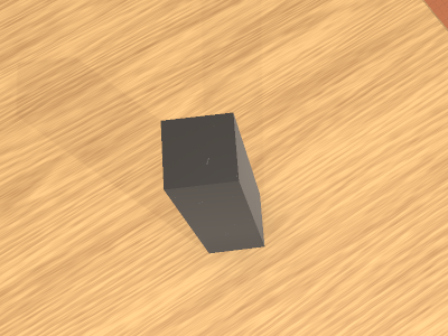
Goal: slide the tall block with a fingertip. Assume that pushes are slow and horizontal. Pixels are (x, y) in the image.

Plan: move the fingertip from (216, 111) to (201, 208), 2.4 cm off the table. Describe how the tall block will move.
It slides, and turns counterclockwise by about 35° (seen from above).
